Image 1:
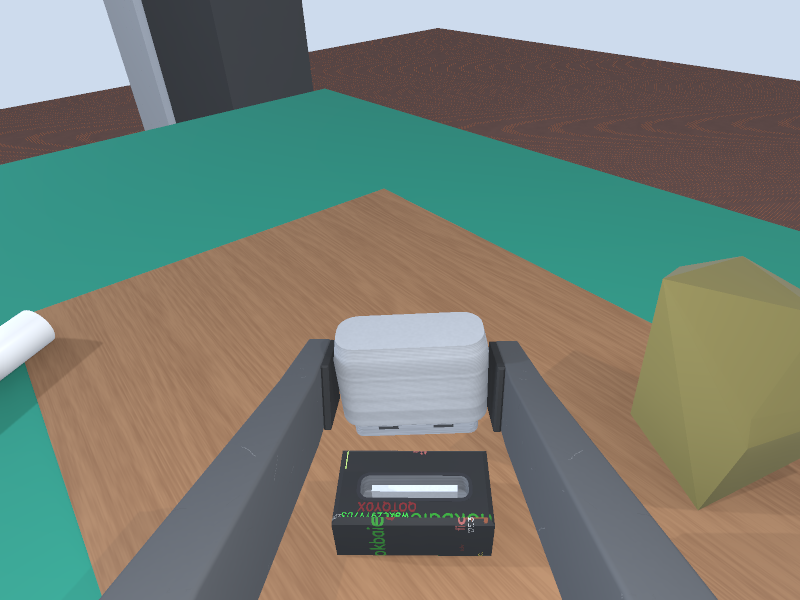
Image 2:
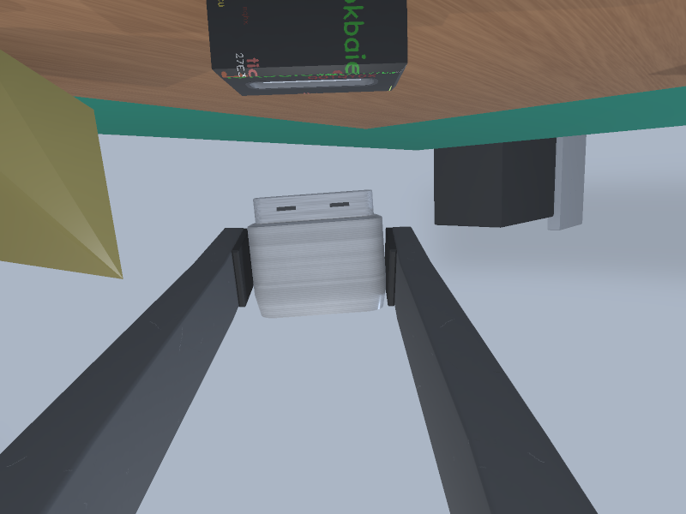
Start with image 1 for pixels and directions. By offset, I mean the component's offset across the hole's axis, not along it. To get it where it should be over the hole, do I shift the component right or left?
left
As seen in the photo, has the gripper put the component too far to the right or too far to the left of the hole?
It has put it too far to the right.
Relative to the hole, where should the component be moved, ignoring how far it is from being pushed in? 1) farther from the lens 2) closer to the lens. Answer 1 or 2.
1
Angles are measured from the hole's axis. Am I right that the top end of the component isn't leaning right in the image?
Yes
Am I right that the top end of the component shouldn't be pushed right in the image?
No
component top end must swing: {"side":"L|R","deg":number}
{"side":"R","deg":2}
